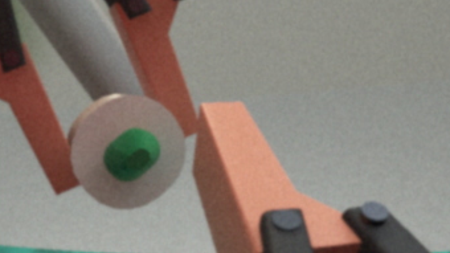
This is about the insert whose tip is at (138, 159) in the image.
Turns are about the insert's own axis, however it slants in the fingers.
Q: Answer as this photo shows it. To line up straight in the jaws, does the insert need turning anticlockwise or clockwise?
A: clockwise

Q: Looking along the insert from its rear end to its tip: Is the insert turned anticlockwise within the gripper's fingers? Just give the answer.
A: no

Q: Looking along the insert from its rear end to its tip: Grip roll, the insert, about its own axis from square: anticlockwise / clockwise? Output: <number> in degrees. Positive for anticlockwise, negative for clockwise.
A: -17
